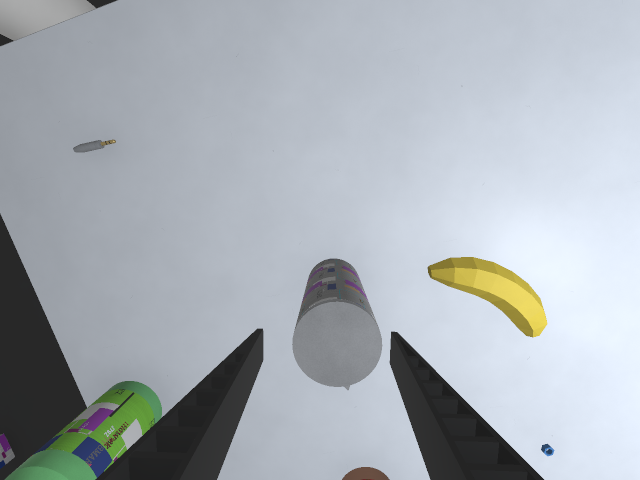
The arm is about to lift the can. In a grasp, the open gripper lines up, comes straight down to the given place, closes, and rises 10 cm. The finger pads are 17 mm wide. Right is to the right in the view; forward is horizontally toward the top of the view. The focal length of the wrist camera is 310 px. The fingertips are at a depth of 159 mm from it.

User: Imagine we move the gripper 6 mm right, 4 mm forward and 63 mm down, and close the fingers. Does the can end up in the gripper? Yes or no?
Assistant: Yes

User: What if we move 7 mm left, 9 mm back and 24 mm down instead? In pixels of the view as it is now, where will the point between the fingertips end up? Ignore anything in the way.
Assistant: [314, 341]

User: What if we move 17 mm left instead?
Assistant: [293, 345]

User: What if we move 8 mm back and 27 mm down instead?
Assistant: [326, 337]

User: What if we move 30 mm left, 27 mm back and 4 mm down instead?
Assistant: [270, 389]
